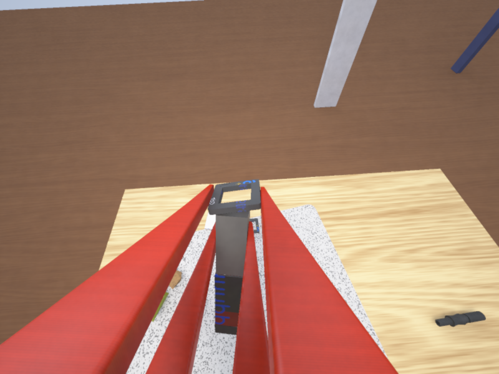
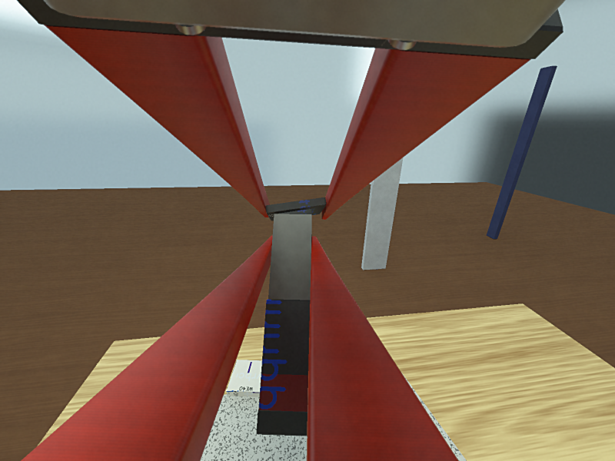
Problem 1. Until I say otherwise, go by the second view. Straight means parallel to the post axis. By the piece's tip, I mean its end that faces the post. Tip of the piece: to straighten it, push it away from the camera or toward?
Toward
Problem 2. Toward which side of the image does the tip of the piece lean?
Right
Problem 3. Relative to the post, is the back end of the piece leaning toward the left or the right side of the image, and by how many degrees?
Toward the left side, 10.9 degrees
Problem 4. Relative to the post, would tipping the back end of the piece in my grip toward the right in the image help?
Yes
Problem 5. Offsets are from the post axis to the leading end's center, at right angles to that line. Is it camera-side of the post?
No.
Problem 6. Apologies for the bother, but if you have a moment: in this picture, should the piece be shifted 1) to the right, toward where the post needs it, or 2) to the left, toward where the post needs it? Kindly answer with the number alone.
2
